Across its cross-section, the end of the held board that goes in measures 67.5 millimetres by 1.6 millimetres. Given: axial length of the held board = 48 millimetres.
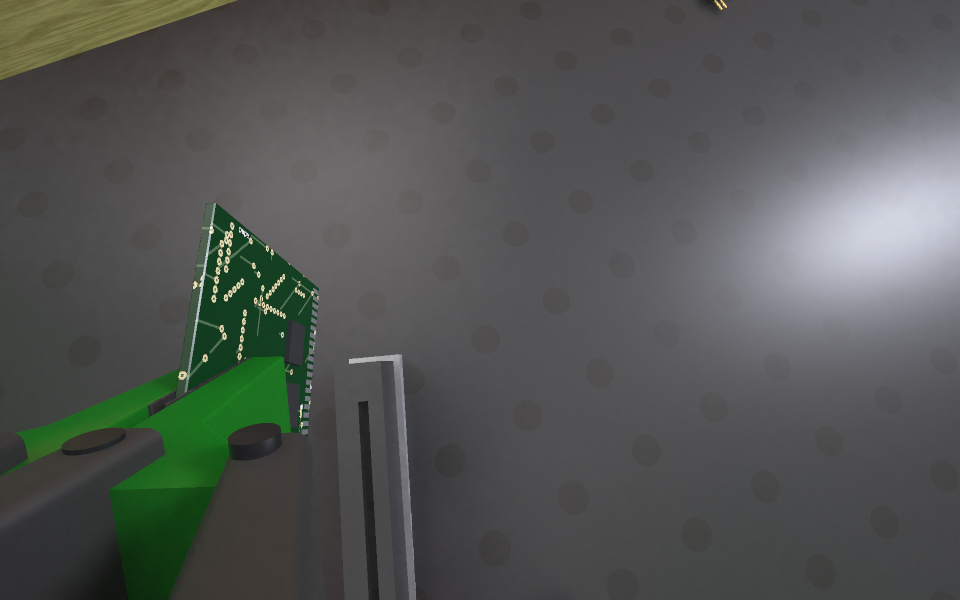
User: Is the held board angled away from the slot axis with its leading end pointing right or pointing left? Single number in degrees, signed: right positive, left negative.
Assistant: 3
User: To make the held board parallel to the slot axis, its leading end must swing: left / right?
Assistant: left
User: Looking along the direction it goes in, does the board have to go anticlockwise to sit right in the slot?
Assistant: Yes
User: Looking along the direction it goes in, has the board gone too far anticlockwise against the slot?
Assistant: No
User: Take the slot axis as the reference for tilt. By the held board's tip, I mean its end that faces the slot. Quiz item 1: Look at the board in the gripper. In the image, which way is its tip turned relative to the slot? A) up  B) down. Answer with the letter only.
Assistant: B
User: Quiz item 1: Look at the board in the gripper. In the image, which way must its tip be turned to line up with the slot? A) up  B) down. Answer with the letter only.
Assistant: A
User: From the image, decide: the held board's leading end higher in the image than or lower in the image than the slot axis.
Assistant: higher
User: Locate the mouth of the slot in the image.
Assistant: (368, 508)
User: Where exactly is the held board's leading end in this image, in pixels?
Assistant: (306, 416)
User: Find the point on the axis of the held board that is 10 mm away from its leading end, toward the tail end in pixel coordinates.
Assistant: (289, 416)
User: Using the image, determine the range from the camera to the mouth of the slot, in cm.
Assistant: 15.9 cm
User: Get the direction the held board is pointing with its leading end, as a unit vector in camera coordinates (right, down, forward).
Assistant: [-0.02, 0.27, 0.96]
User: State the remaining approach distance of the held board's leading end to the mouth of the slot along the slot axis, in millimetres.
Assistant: 36 mm
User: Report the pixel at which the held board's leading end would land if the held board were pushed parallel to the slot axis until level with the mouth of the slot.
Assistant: (341, 402)
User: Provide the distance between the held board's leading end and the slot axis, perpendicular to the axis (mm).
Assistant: 36 mm
